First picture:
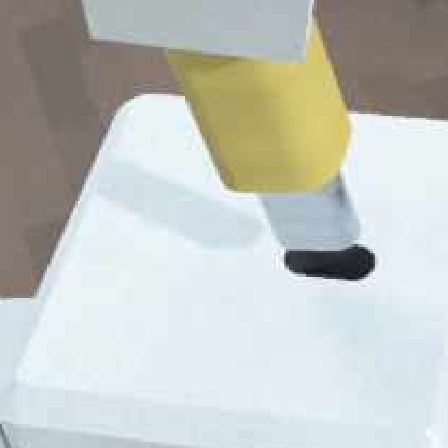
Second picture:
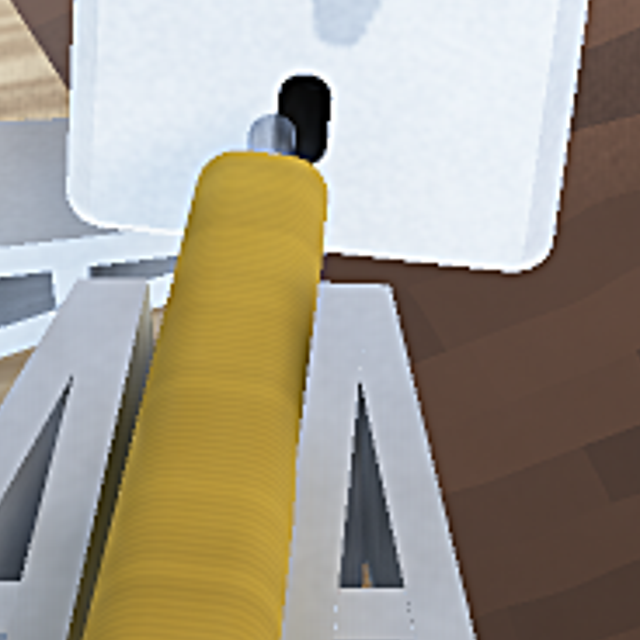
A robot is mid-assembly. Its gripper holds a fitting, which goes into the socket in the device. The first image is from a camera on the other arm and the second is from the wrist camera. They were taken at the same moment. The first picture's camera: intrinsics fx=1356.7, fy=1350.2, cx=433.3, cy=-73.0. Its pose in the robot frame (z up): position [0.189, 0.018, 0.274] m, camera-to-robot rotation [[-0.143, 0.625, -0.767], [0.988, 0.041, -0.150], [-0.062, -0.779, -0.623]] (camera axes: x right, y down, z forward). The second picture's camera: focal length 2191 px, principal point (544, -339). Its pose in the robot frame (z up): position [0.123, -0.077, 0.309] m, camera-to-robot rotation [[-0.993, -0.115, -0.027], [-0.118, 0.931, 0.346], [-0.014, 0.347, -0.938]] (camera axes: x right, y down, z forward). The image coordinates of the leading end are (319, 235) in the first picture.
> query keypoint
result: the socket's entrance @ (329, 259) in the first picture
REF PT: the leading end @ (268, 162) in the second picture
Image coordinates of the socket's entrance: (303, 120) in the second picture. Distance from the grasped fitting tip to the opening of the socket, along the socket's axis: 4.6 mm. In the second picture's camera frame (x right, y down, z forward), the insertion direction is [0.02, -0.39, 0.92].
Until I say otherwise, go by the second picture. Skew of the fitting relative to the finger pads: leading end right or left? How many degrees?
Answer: 2.6° left
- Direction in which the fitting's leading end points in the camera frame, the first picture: [0.22, 0.80, 0.56]
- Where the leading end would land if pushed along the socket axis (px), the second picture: (279, 116)
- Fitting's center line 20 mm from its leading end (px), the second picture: (238, 329)
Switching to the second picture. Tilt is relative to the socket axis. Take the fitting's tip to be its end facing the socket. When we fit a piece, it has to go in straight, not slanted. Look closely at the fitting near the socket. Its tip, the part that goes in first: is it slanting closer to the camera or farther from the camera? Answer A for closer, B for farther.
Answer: B
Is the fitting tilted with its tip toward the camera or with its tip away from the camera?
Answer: It's tilted 12.2° with its tip away from the camera.
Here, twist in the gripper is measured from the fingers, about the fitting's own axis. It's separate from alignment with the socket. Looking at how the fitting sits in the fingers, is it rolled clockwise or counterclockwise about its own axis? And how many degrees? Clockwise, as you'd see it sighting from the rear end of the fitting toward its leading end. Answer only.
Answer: 7.8° clockwise
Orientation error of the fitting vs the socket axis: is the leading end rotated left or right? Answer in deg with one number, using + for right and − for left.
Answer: -1.3
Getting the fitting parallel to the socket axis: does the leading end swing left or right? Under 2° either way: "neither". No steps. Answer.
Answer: neither
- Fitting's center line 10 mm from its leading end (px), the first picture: (279, 132)
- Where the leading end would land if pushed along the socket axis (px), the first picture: (324, 276)
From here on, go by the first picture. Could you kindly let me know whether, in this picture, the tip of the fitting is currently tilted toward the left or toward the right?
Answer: The tip is tilted toward the right.
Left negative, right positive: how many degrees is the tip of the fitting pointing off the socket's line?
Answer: 10.7°
